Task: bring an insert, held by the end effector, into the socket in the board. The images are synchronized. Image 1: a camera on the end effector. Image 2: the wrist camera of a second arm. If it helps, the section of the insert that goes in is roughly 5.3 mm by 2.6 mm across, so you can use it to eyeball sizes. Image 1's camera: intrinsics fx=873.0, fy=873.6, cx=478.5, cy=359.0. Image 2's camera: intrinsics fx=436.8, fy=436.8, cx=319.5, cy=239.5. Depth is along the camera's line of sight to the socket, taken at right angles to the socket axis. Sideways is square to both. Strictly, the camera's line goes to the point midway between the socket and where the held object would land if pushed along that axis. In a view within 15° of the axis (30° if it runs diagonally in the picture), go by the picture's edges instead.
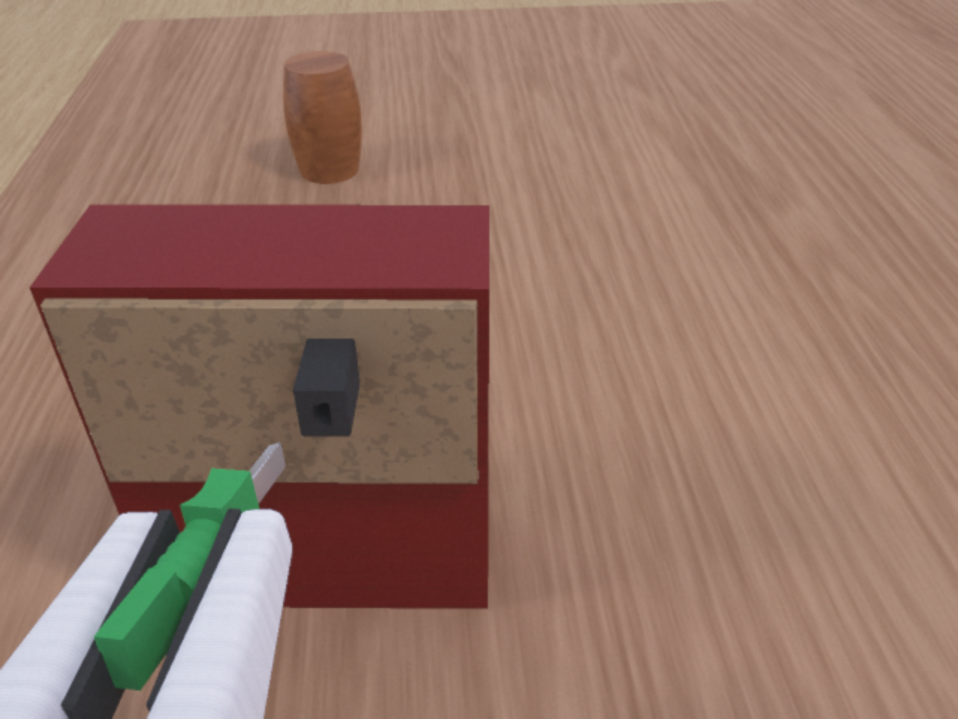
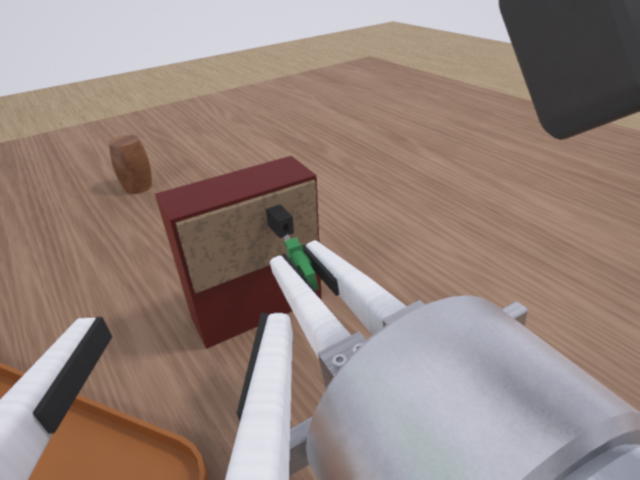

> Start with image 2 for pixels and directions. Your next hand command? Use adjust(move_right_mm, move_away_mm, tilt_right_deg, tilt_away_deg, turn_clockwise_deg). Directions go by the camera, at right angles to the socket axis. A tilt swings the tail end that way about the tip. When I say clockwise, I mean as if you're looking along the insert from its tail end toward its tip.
adjust(4.1, 4.8, 5, 15, 6)
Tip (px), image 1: x=276, y=454
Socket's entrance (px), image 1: x=322, y=414
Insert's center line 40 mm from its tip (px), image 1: x=155, y=614
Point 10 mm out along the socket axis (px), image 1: x=313, y=451
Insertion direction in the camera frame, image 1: [0.01, -0.63, 0.78]
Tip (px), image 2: x=286, y=239
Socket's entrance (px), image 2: x=286, y=227
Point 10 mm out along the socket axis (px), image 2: x=294, y=236
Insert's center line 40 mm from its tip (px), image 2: x=306, y=273
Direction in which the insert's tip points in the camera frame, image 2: [-0.30, -0.40, 0.87]
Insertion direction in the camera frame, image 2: [-0.51, -0.50, 0.70]
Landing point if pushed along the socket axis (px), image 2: x=276, y=227
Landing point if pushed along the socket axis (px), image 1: x=289, y=405
